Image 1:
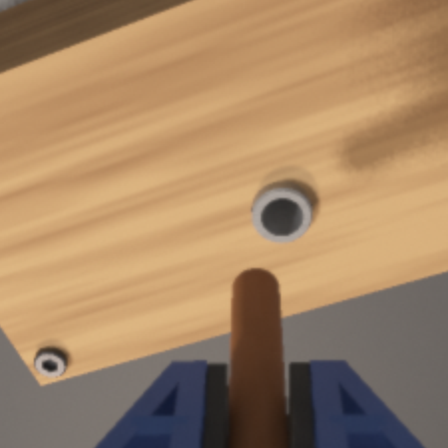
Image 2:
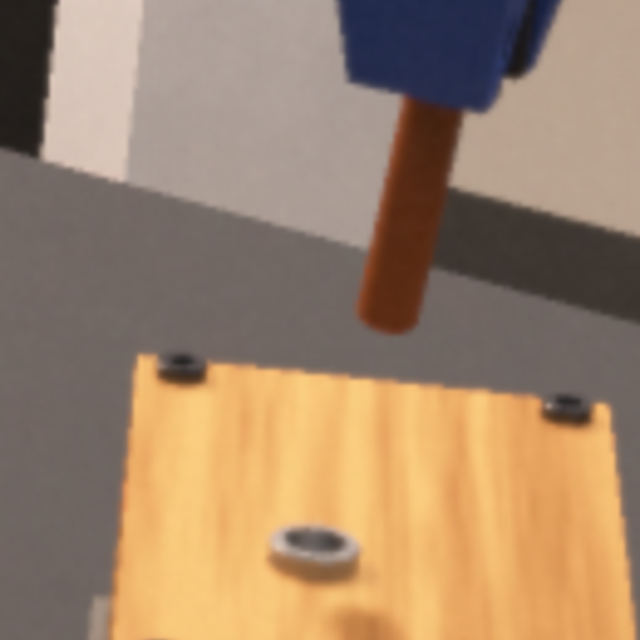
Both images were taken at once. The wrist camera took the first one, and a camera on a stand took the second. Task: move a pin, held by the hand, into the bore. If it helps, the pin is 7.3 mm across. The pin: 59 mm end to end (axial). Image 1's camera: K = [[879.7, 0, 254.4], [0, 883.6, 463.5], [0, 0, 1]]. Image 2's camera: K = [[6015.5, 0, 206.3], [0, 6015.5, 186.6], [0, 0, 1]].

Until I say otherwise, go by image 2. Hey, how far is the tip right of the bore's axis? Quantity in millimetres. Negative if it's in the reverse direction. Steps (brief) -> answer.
Tip at [385, 323], bore at [315, 540]
Gap along the axis ≈ 26.4 mm
Pushed straight in, it lands at [359, 534]
Its miss has a component of 42.6 px right
Scale that way ≈ 8.64 px/mm
Offset = 42.6 / 8.64 = 4.9 mm
Answer: 4.9
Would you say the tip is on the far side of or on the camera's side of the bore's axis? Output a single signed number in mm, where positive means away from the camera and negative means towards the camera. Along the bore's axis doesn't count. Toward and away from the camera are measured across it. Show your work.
Image 2: tip at [385, 323], bore at [315, 540]
Image 1: tip at [255, 287], bore at [282, 217]
Let g be the gap along the axis, d the offset away from image 2's camera, and s the offset to the right in image 2
s ≈ 4.9 mm
In image 2 it looks 25.7 mm out along the axis: 0.92 g + 0.38 d = 25.7
In image 1 it looks -4.4 mm across the axis (right is positive): -0.97 d - 0.22 s = -4.4
Solving: g = 26.5 mm, d = 3.4 mm
Answer: 3.4
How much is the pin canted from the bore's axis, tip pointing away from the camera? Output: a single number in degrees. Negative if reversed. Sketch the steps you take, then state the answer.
Tip at [385, 323]
20 mm back along its center line: [420, 163]
If it were straight, that would be at [405, 159]
The difference has a component of 1.9 px towards the camera
At about 2.86 px/mm, that's 1.9 / 2.86 = 0.7 mm
Its tail end leans asin(0.7 / 20) = 2° that way, so its tip points away from the camera
Answer: 2
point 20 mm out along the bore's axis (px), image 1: [284, 284]
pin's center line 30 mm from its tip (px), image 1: [257, 408]
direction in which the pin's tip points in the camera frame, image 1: [-0.01, -0.65, 0.76]
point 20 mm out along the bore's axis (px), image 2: [335, 380]
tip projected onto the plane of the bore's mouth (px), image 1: [255, 197]
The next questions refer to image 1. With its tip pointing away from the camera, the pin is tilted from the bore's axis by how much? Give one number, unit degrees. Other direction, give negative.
5
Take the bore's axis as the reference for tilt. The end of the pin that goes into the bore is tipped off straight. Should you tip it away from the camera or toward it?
toward
